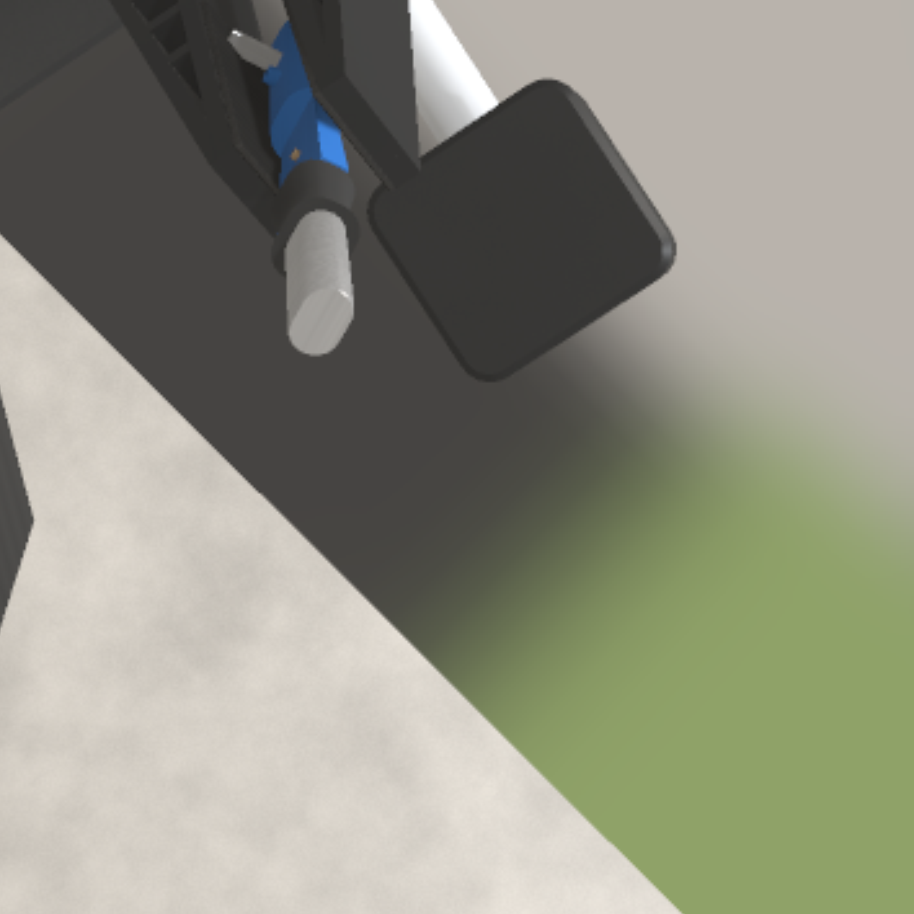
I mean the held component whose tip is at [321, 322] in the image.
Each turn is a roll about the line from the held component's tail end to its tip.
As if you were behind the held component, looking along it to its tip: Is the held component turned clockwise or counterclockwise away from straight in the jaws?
Clockwise
